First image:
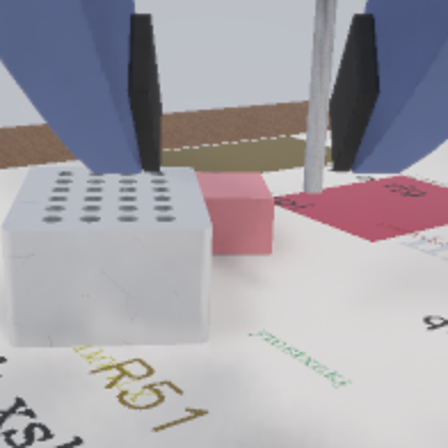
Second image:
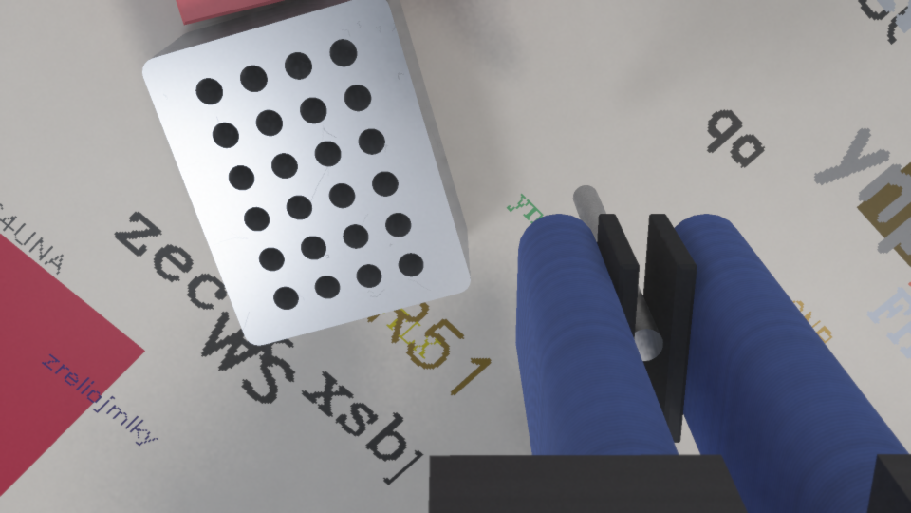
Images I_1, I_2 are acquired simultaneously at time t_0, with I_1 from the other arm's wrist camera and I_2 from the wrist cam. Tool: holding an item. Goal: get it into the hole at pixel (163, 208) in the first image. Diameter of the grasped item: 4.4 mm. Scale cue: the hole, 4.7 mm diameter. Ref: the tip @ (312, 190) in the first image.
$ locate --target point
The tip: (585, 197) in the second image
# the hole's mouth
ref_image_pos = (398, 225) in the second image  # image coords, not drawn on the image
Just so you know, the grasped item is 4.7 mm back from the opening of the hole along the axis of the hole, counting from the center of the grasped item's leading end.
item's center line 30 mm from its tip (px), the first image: (322, 54)
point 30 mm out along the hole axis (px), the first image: (163, 73)
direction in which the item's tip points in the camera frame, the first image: [-0.03, 0.93, 0.36]
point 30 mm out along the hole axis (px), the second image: (390, 289)
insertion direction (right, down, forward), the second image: [-0.01, -0.36, 0.93]
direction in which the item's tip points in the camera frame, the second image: [-0.01, -0.36, 0.93]
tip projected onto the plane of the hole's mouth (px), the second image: (582, 189)
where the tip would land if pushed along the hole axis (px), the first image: (311, 210)

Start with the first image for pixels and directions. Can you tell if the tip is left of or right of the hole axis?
right
